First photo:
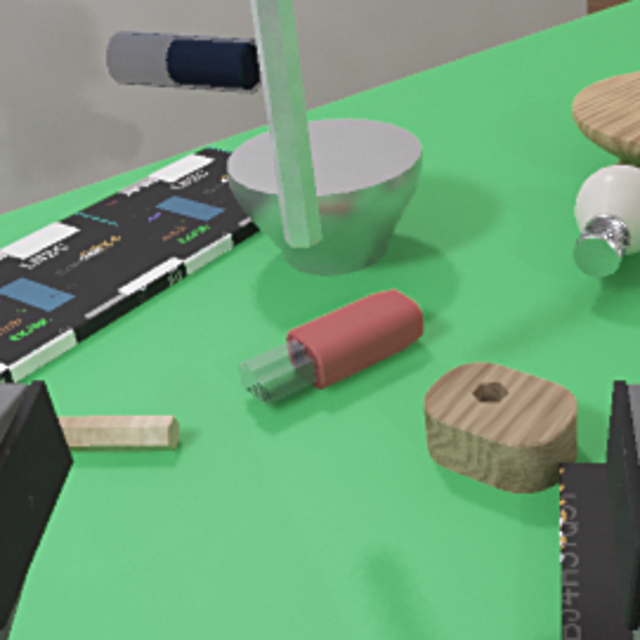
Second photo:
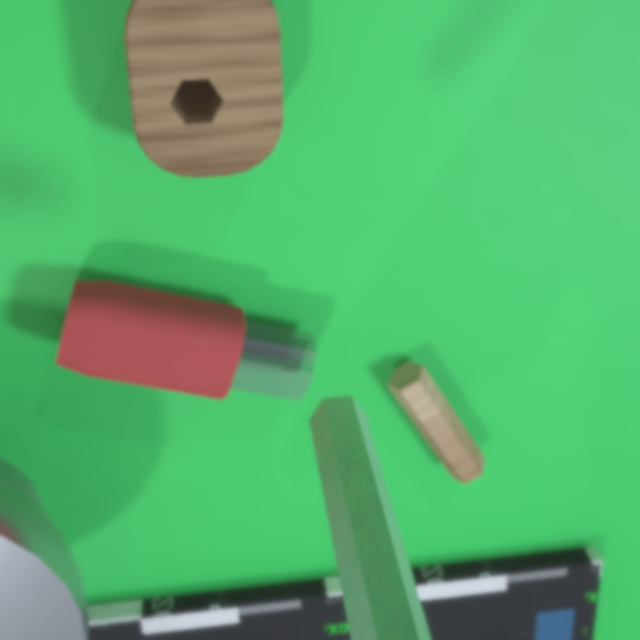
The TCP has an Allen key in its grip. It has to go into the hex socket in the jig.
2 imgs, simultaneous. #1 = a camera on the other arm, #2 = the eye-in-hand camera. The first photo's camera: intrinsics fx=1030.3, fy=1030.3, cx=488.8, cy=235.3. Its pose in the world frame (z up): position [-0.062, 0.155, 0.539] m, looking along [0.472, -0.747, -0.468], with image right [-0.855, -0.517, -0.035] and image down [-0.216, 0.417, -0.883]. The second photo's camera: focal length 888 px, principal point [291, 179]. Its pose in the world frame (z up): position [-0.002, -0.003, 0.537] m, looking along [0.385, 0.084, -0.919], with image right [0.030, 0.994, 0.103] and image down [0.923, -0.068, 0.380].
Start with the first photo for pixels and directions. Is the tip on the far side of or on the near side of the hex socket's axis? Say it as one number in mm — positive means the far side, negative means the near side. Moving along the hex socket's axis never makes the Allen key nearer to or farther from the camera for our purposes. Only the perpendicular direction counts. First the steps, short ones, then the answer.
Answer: The first photo: tip at [303, 241], hex socket at [490, 391]
The second photo: tip at [337, 415], hex socket at [196, 102]
Let g be the gap along the axis, d the offset away from the first photo's camera, and s the offset to the right in the first photo
s ≈ -38.0 mm
In the first photo it looks 33.6 mm out along the axis: 0.8 g + 0.59 d + 0.06 s = 33.6
In the second photo it looks 18.8 mm across the axis (right is positive): -0.75 d - 0.66 s = 18.8
Solving: g = 38.7 mm, d = 8.4 mm
=> 8.4
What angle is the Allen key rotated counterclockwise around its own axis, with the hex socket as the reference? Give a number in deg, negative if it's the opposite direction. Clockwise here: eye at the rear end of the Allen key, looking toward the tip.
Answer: 0
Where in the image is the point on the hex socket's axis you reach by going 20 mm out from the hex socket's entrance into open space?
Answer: [487, 317]
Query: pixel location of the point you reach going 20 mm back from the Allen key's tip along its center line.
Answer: [292, 155]
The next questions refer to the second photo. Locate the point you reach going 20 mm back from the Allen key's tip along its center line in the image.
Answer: [362, 519]
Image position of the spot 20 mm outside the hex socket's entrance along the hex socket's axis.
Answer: [197, 144]
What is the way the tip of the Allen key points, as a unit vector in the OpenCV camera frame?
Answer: [-0.10, -0.38, 0.92]
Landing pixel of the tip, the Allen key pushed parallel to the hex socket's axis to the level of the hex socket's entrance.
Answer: [304, 282]
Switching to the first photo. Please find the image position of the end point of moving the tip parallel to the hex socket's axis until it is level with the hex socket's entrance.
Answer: [323, 387]
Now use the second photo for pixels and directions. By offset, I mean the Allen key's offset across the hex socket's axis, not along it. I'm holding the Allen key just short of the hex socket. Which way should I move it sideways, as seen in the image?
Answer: Left.
